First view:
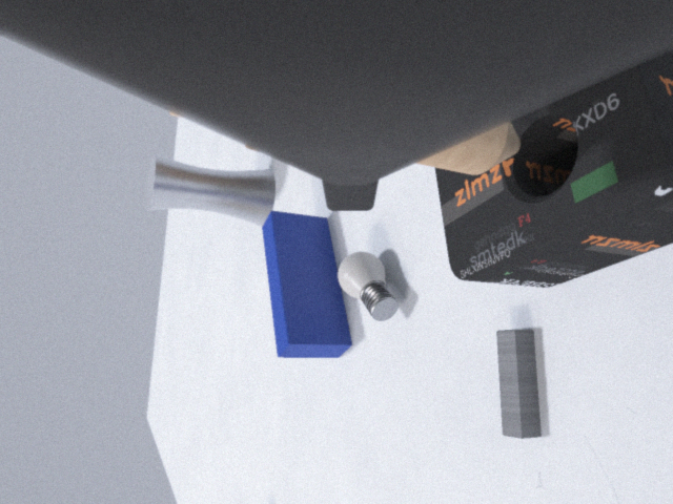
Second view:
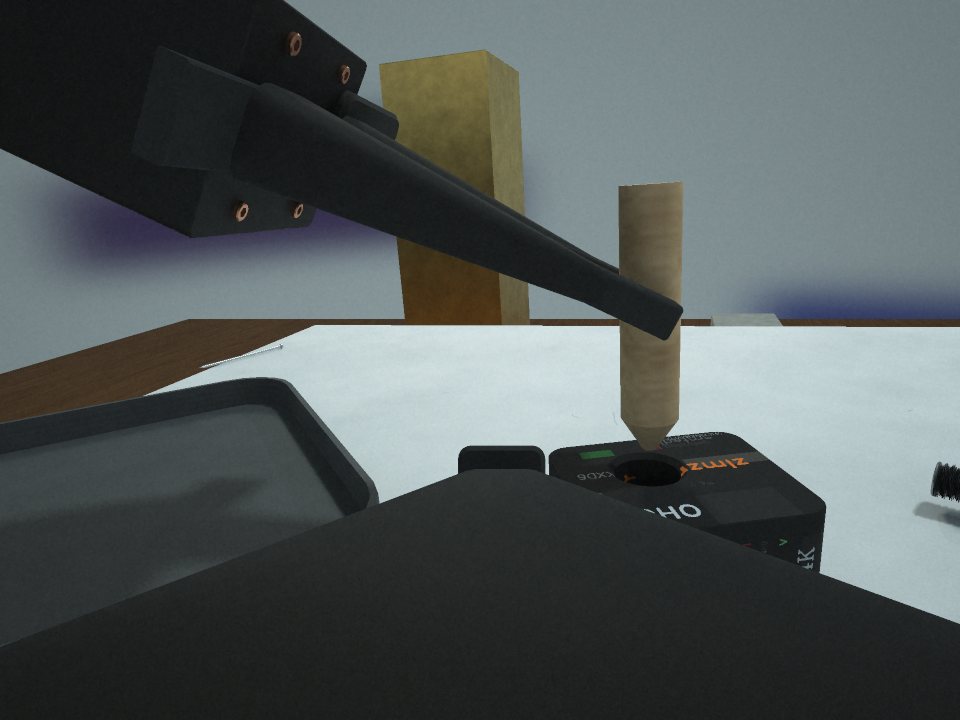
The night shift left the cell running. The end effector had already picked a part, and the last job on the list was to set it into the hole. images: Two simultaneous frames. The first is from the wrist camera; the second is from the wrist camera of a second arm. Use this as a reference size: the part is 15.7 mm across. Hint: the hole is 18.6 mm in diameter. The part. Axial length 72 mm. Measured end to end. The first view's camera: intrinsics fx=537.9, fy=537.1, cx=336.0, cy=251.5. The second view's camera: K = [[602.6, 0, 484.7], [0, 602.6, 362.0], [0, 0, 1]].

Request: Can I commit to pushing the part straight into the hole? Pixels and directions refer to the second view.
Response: Yes. It's lined up and straight, so guide it straight in.
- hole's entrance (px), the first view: (538, 154)
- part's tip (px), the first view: (513, 145)
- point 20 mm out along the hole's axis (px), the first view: (467, 138)
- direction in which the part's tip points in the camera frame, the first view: [0.89, 0.09, 0.44]
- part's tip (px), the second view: (649, 447)
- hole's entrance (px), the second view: (647, 468)
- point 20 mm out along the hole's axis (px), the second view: (647, 403)
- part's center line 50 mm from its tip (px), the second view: (650, 271)
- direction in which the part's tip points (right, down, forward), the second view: [0.07, 0.96, 0.27]
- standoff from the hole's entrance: 6.8 mm
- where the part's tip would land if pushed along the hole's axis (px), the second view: (649, 469)
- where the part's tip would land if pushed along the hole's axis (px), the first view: (536, 151)
